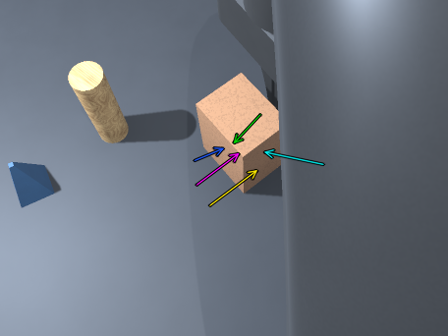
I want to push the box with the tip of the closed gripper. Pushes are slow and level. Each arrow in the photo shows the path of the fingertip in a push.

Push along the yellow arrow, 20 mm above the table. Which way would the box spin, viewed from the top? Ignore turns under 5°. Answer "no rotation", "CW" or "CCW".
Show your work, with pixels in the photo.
The push goes from [209, 205] to [256, 170].
In the photo, it goes mostly right.
The center of mass is at [242, 135]. Projected to the push's height, it's at [242, 147].
The push's line passes below the center of mass.
Pushing right, below the center of mass, turns it counterclockwise.
Answer: CCW
